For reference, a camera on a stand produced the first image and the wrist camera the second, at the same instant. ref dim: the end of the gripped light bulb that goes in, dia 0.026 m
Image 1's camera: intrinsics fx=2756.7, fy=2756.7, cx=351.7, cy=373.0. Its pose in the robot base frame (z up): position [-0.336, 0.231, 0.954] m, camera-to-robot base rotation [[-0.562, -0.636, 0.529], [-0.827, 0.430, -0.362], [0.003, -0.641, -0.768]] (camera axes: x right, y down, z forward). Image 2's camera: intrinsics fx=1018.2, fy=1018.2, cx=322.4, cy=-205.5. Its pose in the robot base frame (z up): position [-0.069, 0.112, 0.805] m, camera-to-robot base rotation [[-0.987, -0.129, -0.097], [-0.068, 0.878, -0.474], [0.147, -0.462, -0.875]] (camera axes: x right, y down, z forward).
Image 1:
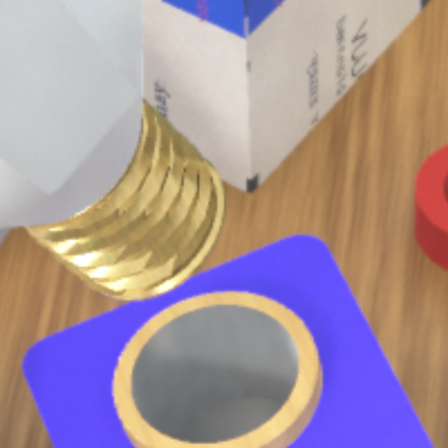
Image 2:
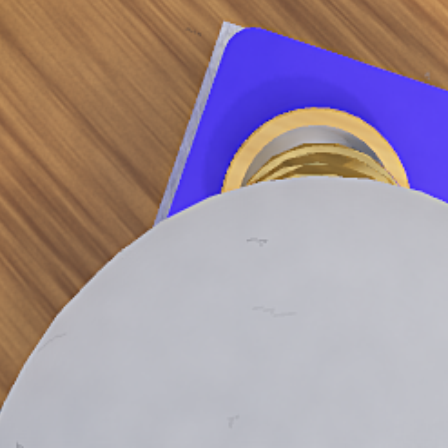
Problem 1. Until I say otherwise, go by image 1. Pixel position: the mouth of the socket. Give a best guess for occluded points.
(214,373)
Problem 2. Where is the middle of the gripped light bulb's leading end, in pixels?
(154,228)
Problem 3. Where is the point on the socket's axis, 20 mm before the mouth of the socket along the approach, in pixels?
(189,296)
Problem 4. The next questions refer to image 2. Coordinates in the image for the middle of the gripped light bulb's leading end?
(322,232)
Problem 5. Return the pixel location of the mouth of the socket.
(316,208)
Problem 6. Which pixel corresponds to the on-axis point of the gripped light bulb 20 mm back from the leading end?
(322,305)
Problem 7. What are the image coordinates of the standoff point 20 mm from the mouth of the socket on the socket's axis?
(328,217)
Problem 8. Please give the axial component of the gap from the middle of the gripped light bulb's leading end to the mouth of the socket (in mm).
35
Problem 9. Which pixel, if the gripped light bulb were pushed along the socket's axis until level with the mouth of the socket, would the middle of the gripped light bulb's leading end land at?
(302,213)
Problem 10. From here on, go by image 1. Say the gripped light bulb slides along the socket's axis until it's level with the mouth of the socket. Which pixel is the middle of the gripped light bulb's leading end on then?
(201,367)
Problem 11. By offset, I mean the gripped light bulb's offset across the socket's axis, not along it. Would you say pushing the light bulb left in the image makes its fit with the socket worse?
Yes
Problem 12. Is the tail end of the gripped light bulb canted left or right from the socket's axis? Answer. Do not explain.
Left
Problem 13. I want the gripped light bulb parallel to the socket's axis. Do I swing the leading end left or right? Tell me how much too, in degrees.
19.0° left
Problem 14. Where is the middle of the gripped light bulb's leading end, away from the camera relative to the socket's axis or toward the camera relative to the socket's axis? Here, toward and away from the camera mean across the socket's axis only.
Away
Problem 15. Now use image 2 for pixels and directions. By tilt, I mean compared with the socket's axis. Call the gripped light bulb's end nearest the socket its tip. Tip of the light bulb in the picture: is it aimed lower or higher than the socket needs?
higher
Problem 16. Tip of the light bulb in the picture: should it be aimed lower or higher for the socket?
lower
